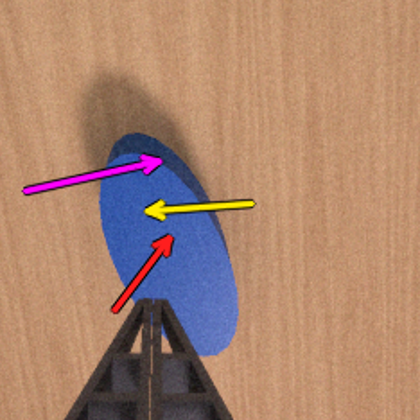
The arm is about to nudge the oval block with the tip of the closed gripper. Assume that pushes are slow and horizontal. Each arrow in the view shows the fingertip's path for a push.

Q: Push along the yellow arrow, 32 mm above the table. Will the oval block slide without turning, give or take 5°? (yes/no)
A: no

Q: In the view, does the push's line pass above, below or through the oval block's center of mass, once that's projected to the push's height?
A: Above it

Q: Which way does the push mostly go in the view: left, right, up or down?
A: left
